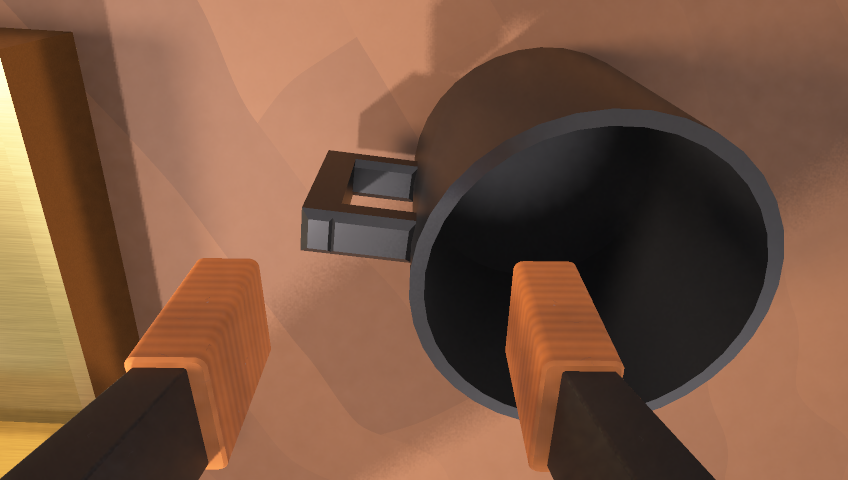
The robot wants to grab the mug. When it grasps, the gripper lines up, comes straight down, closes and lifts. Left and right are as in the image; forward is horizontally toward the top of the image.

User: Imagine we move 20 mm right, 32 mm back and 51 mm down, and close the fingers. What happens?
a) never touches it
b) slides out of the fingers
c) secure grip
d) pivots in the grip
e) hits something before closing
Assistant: c

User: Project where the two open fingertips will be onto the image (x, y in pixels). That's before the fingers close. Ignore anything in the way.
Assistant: [390, 297] and [544, 299]

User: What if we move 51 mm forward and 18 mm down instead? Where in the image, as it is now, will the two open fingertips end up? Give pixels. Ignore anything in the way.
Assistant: [254, 1] and [515, 4]

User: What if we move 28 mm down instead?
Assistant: [296, 238] and [492, 240]

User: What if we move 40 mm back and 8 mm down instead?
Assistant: [296, 431] and [492, 433]

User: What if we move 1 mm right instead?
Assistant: [270, 307] and [513, 309]
